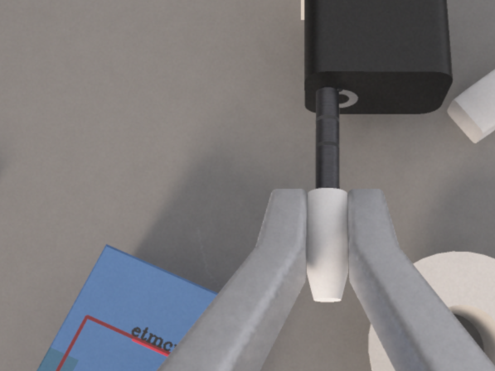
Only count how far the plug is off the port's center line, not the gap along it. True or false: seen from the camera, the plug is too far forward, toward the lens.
True
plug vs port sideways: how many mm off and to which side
2.9 mm, left
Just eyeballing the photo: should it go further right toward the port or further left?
It should go further right.
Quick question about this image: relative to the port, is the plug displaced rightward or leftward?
It's displaced leftward.
